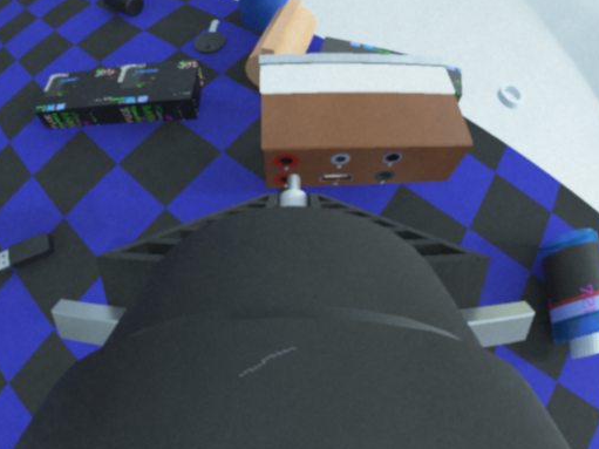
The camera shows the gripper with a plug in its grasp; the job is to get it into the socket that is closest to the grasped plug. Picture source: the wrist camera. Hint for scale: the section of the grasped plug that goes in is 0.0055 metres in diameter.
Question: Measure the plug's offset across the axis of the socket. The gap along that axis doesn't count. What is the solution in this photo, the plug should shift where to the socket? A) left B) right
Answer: A
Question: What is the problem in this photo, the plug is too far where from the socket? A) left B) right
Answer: B
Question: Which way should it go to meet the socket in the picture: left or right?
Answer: Left
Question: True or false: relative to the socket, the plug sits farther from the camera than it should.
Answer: True
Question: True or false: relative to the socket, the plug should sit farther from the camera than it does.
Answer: False
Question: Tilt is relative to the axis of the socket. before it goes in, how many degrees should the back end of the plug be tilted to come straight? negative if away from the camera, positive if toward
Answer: -9°
